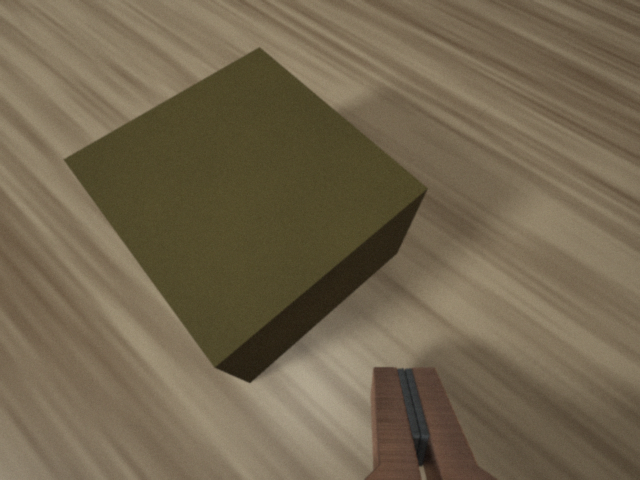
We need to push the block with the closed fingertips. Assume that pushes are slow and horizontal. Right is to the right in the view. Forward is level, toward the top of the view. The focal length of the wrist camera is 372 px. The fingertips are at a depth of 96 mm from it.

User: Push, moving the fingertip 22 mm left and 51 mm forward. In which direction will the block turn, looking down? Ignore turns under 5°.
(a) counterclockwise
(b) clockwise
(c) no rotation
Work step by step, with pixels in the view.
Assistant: The push goes from (402, 382) to (317, 210).
In the view, it goes mostly up.
The center of mass is at (254, 213). Projected to the push's height, it's at (259, 226).
The push's line passes right of the center of mass.
Pushing up, right of the center of mass, turns it counterclockwise.
Answer: a

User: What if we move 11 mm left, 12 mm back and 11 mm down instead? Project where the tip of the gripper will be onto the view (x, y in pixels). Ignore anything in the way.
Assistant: (358, 431)

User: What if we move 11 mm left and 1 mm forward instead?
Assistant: (358, 380)

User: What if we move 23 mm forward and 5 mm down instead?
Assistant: (392, 299)

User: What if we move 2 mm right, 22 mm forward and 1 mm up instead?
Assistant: (404, 298)

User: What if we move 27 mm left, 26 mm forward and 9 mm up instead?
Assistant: (299, 275)
